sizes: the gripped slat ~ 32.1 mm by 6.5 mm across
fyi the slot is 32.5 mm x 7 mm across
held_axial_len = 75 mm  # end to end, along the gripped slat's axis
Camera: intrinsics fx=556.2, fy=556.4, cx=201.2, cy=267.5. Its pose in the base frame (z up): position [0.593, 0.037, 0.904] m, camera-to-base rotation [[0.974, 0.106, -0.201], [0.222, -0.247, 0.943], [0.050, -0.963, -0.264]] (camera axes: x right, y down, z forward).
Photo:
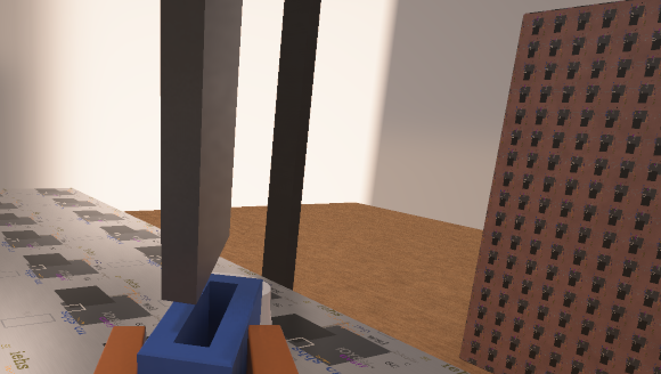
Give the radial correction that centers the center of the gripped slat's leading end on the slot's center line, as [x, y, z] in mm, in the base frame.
[2.1, 1.6, 0.2]
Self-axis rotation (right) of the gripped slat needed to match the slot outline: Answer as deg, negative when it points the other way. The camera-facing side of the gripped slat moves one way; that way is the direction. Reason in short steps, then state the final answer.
Across its leading end, its midline runs from (183, 262) to (214, 266)
Matched to the slot, that would run from (183, 262) to (214, 266)
So it's rolled about 0°
=> 0
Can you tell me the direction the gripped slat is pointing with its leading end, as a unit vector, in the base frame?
[-0.02, 0.20, -0.98]
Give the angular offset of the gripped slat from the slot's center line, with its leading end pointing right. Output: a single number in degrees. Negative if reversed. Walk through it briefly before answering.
Leading end at (199, 264)
30 mm back along its center line: (203, 115)
If it were straight, that would be at (203, 112)
The difference has a component of 0.9 px right
At about 5.46 px/mm, that's 0.9 / 5.46 = 0.2 mm
Its back end leans asin(0.2 / 30) = 0° that way
=> 0
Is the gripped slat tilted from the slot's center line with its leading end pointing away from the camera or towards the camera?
Away
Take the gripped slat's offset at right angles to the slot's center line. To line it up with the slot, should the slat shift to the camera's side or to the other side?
the other side
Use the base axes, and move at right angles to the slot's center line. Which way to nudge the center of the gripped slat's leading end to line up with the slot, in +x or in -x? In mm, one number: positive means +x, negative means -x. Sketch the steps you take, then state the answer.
Move right ≈ 2.4 mm, along [0.98, 0.21, 0.02]
Move away from the camera ≈ 1.1 mm, along [-0.21, 0.97, 0.09]
x: 2.4 × 0.98 + 1.1 × -0.21 = 2.1 mm
=> 2.1
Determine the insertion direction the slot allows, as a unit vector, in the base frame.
[0.00, 0.09, -1.00]
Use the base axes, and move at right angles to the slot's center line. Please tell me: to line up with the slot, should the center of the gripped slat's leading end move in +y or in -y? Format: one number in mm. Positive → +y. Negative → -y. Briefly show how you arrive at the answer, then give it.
Move right ≈ 2.4 mm, along [0.98, 0.21, 0.02]
Move away from the camera ≈ 1.1 mm, along [-0.21, 0.97, 0.09]
y: 2.4 × 0.21 + 1.1 × 0.97 = 1.6 mm
=> 1.6
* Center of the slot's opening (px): (209, 309)
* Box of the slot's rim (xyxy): [173, 280, 238, 347]
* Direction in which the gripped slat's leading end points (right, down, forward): [-0.03, 0.89, 0.45]
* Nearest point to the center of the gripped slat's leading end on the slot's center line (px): (211, 263)
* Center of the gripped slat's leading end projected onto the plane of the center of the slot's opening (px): (198, 311)
